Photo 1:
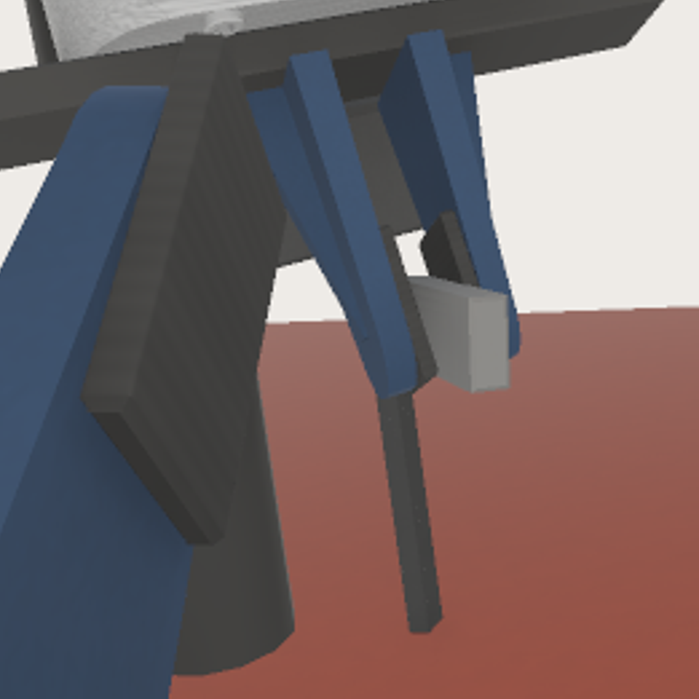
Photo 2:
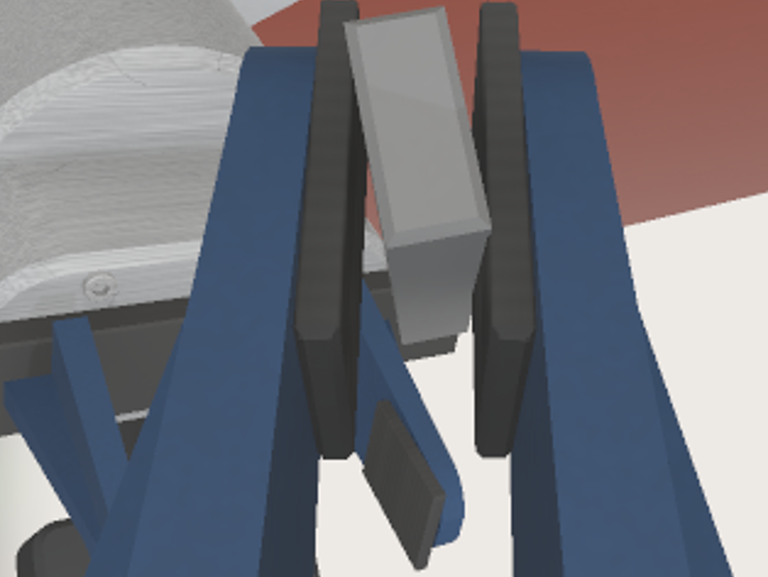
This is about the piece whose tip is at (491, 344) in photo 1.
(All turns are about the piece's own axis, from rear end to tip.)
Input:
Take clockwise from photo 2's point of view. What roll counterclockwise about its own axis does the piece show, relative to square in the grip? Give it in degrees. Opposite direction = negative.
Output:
11
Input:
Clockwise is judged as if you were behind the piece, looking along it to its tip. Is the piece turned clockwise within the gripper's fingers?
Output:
no
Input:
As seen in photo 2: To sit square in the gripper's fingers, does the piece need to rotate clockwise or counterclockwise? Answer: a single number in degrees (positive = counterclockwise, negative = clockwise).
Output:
-11
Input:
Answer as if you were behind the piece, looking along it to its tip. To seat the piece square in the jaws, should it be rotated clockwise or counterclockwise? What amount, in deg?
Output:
clockwise, 11°
